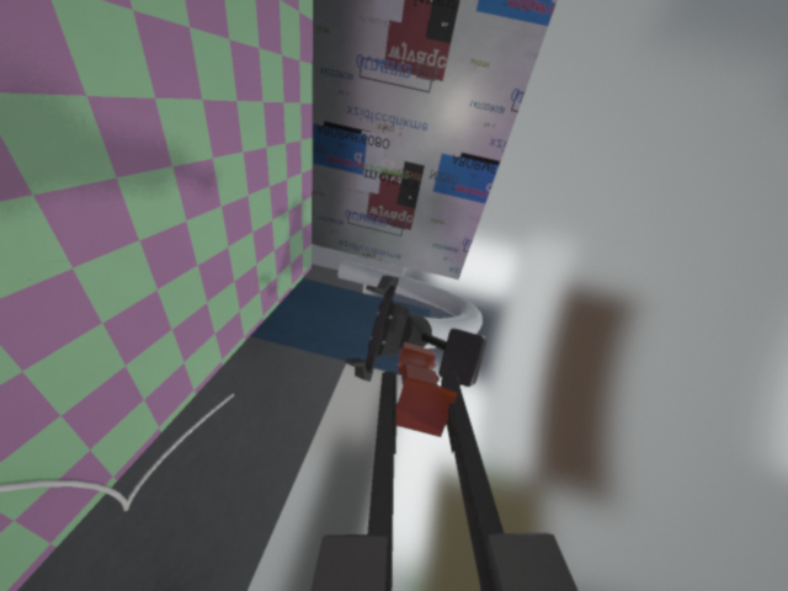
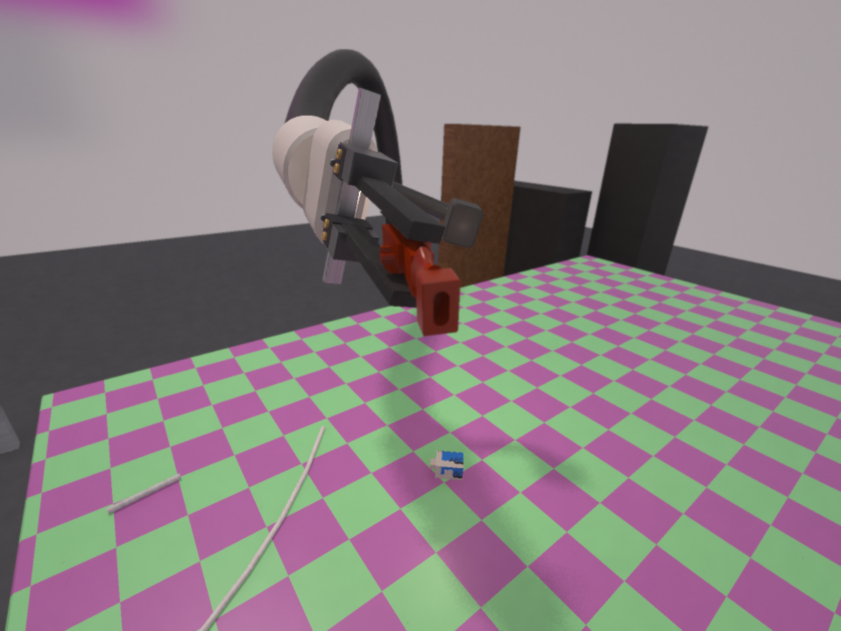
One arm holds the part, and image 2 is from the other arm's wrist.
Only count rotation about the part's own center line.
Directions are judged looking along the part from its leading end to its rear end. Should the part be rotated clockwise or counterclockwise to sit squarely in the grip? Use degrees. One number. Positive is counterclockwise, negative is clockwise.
-17

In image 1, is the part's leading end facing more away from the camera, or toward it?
Away

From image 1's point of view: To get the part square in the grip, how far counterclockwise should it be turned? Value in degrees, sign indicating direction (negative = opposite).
17
